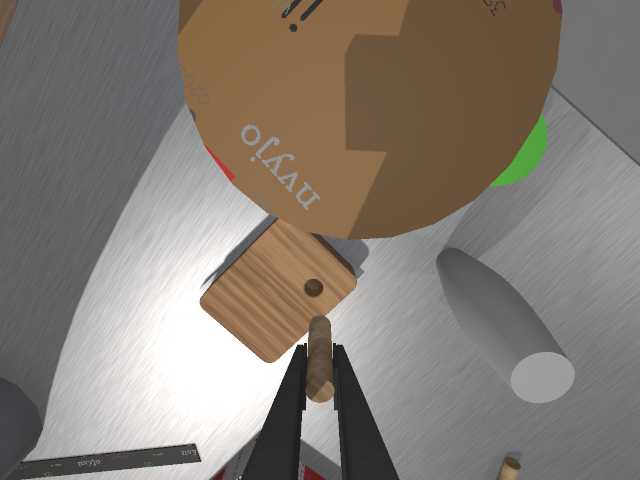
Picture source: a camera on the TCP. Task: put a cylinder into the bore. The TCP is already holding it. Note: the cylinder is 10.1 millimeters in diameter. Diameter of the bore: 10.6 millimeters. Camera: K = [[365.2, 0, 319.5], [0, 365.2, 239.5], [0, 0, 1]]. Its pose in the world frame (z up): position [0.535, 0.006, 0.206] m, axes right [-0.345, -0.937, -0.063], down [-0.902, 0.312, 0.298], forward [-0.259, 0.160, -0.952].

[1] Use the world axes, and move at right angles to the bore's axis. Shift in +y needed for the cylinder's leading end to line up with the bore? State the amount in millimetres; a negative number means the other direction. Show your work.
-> Move right ≈ -3.5 mm, along [-0.37, -0.93, -0.06]
Move away from the camera ≈ -3.6 mm, along [-0.93, 0.36, 0.06]
y: -3.5 × -0.93 + -3.6 × 0.36 = 2.0 mm
Answer: 2.0
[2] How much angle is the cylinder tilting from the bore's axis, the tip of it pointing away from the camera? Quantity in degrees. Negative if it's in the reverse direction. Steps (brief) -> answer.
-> Tip at [319, 325]
30 mm back along its center line: [319, 366]
If it were straight, that would be at [319, 361]
The difference has a component of 4.6 px away from the camera
At about 2.33 px/mm, that's 4.6 / 2.33 = 2.0 mm
Its back end leans asin(2.0 / 30) = 4° that way, so its tip points towards the camera
Answer: -4
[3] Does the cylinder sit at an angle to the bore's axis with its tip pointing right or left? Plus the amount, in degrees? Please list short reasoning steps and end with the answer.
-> Tip at [319, 325]
30 mm back along its center line: [319, 366]
If it were straight, that would be at [319, 361]
The difference has a component of 0.3 px right
At about 2.61 px/mm, that's 0.3 / 2.61 = 0.1 mm
Its back end leans asin(0.1 / 30) = 0° that way
Answer: 0°
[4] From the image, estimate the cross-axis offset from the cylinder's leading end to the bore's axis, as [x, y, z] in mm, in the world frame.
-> [4.6, 2.0, 0.0]
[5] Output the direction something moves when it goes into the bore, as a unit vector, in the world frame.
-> [-0.04, 0.08, -1.00]
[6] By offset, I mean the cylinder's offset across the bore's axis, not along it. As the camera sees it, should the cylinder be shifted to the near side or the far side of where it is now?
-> the near side
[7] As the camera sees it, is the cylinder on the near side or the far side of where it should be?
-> the far side
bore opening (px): [313, 288]
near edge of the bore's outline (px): [313, 279]
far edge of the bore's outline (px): [313, 297]
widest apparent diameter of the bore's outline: 19 px
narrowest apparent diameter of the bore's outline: 18 px
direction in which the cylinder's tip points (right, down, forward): [0.00, -0.30, 0.95]
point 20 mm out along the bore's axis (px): [313, 302]
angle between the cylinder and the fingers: 4°
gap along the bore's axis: 37.1 mm
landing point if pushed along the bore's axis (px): [319, 294]
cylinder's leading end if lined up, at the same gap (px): [312, 317]
